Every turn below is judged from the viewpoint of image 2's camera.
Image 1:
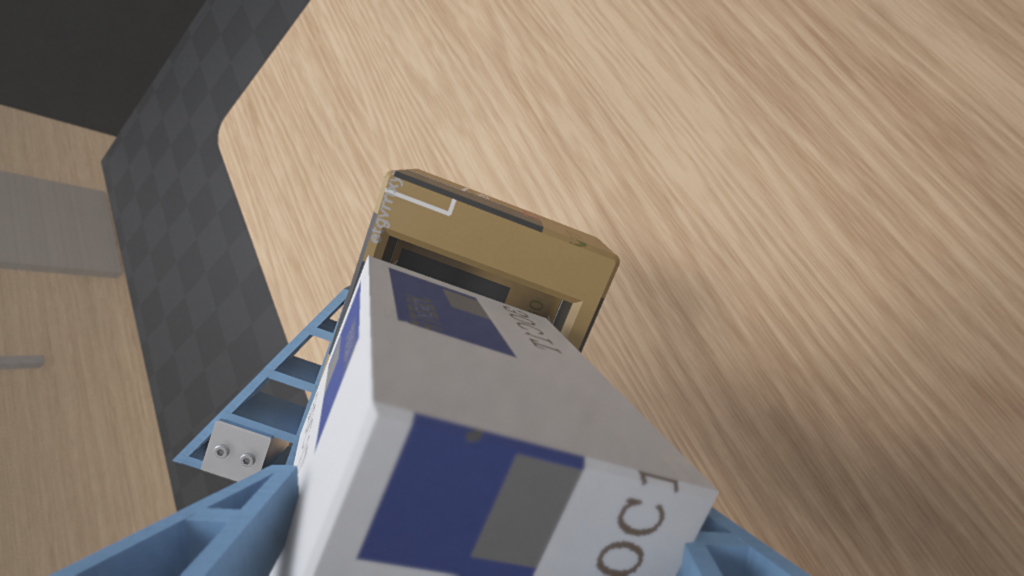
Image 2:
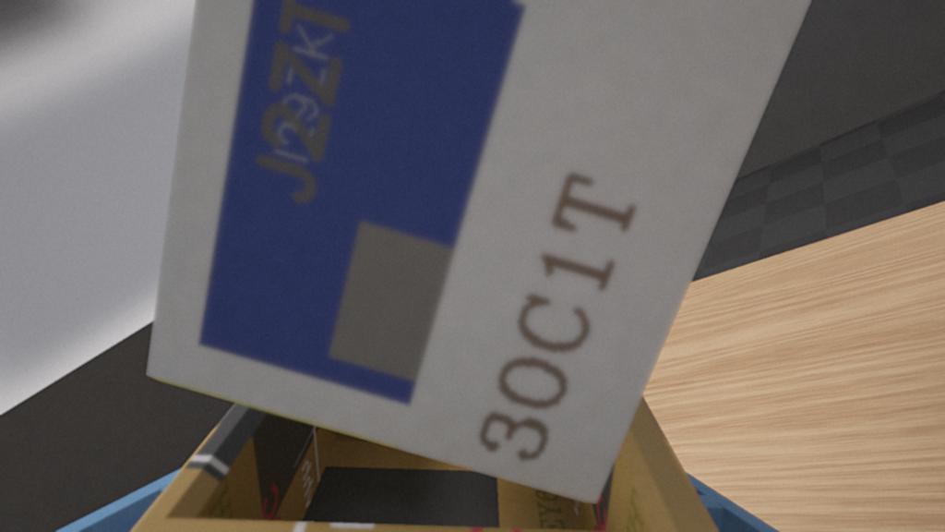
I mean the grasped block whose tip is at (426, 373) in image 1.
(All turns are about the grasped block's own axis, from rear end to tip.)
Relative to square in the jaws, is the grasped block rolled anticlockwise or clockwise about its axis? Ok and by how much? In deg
21° clockwise
